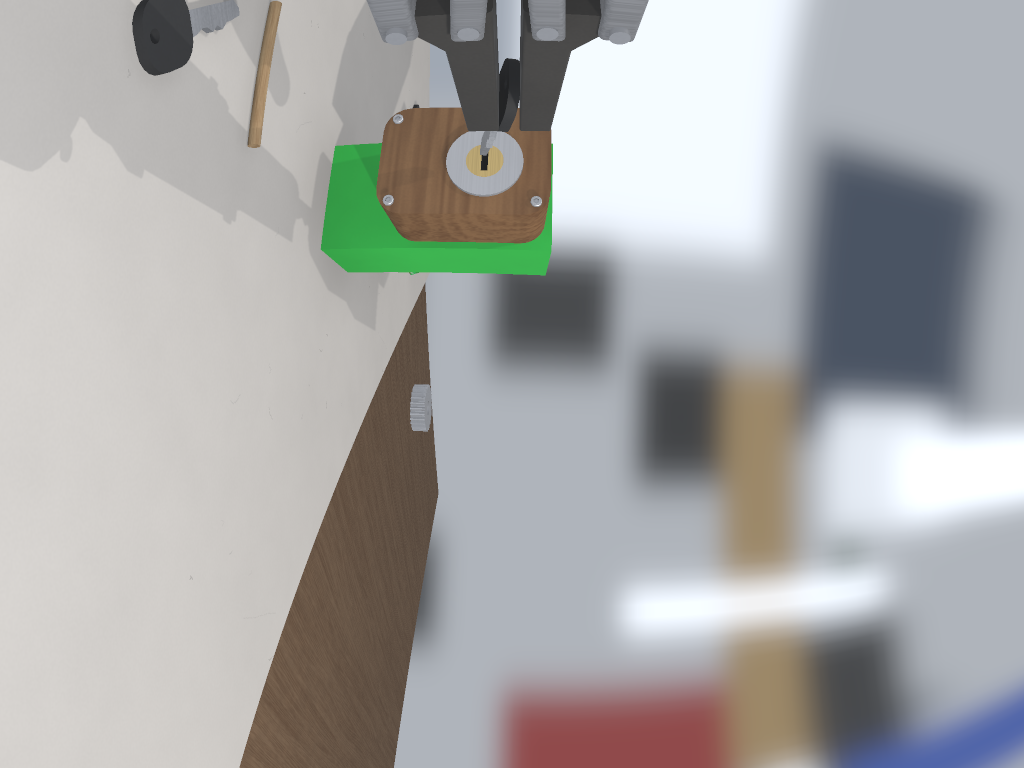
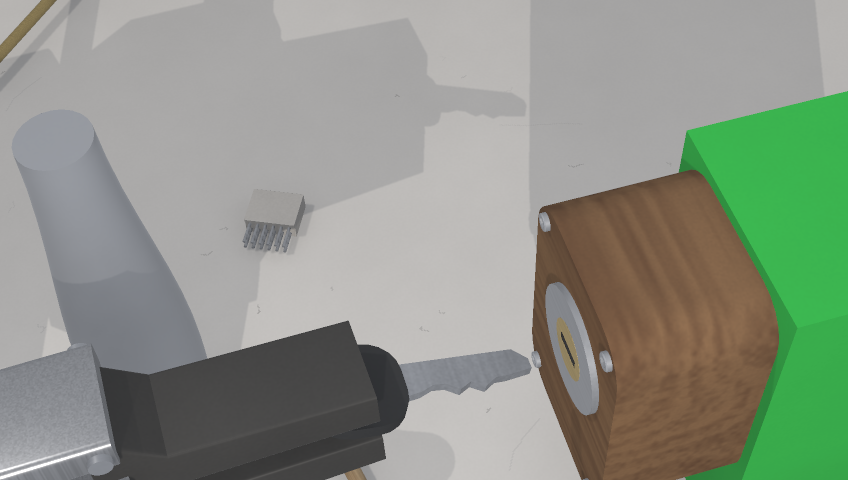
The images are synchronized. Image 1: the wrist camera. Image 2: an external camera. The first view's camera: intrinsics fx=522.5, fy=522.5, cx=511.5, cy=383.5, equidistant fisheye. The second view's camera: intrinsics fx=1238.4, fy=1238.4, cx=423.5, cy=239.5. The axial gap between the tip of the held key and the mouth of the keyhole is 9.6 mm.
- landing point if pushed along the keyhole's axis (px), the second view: [570, 354]
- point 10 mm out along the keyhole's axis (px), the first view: [483, 148]
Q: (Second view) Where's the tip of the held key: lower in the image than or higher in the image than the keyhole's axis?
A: lower
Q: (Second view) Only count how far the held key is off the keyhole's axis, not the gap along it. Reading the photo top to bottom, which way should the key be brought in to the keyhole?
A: Toward the top
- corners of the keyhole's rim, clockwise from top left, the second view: [561, 330], [575, 362], [574, 368], [560, 336]
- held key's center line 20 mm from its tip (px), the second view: [442, 378]
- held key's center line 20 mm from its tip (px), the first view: [493, 125]
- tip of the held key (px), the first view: [483, 152]
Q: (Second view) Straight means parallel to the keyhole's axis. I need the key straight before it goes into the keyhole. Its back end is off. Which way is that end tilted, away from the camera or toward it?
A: Toward the camera.
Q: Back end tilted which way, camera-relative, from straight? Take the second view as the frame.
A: Toward the camera.
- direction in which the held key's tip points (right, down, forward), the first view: [-0.23, 0.04, 0.97]
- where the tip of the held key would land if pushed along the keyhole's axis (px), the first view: [484, 163]
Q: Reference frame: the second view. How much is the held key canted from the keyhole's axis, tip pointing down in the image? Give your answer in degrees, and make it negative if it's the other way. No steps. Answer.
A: 6.3
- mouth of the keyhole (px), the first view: [484, 160]
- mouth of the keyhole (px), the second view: [567, 349]
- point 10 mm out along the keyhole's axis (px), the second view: [524, 360]
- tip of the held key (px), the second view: [528, 366]
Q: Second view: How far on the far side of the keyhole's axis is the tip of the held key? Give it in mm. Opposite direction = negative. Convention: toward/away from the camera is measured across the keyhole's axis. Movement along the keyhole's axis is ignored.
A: -0.7
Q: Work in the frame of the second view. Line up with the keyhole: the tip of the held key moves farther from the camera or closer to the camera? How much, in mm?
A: 0.7 mm farther
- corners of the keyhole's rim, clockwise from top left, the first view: [481, 150], [488, 150], [487, 170], [480, 170]
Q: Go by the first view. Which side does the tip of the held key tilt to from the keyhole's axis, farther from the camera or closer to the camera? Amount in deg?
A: 2.0° farther
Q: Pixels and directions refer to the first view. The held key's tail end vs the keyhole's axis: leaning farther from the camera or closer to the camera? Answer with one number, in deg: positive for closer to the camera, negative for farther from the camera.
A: 2.0
